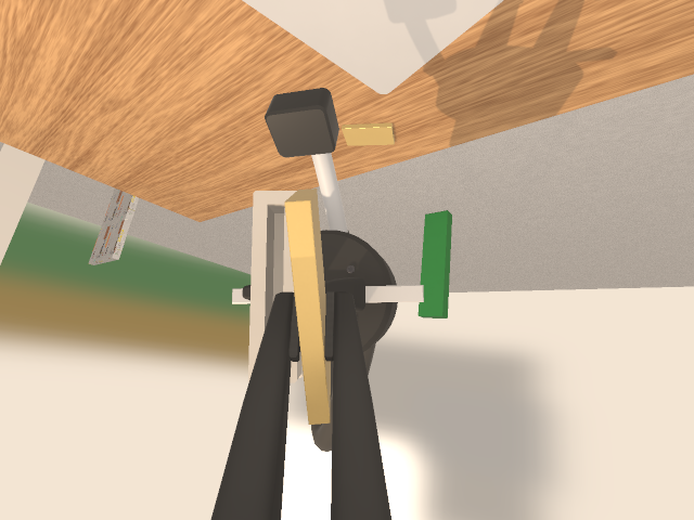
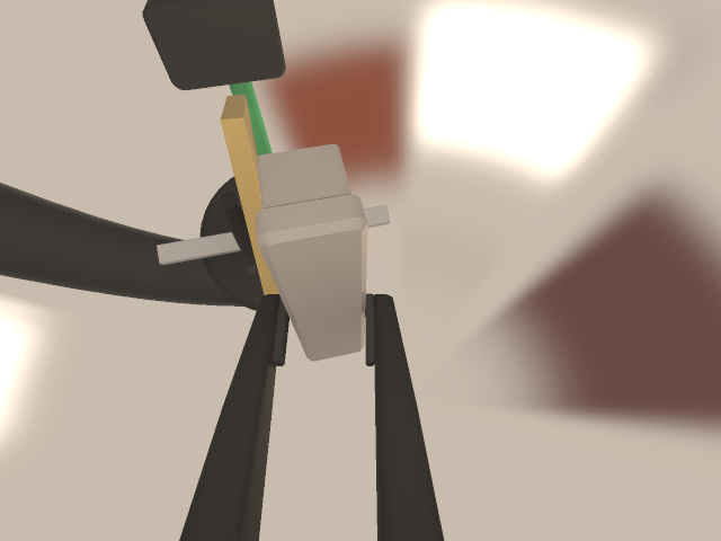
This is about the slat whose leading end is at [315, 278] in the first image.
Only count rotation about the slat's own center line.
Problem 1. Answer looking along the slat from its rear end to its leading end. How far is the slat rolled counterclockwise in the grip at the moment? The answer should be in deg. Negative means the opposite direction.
3
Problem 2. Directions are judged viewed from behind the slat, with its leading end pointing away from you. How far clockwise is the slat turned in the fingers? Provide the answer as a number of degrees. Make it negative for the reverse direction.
-3
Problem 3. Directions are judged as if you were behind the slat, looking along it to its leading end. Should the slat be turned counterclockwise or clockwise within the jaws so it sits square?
clockwise
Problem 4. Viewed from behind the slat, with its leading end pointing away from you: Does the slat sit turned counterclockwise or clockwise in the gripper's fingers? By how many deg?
3 degrees counterclockwise
